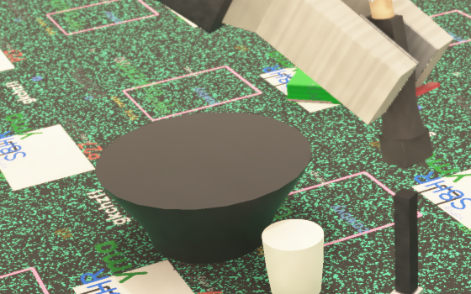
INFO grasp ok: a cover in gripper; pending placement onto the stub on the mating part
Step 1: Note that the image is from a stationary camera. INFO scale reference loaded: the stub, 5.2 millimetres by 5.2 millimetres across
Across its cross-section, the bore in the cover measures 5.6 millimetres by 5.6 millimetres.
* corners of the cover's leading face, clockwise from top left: [381, 162], [409, 149], [434, 155], [406, 168]
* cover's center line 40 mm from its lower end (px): [385, 30]
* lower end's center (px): [408, 159]

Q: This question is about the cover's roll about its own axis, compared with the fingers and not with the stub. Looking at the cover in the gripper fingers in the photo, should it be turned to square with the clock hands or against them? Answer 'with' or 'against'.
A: against

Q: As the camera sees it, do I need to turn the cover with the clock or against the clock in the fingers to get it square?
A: against
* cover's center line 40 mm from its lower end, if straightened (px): [406, 32]

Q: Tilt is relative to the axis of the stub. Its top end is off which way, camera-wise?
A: Away from the camera.

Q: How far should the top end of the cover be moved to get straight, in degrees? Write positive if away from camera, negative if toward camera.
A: -6°
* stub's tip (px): [405, 193]
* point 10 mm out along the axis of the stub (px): [405, 164]

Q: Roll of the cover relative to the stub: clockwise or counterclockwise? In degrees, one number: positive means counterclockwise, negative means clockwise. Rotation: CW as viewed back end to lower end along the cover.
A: -19

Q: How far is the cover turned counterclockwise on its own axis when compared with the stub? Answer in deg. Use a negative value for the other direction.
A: -19
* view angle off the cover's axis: 69 degrees
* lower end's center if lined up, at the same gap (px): [405, 160]
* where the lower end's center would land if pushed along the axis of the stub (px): [408, 192]

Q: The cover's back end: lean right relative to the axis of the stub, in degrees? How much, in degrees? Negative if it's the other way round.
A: -8
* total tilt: 10 degrees
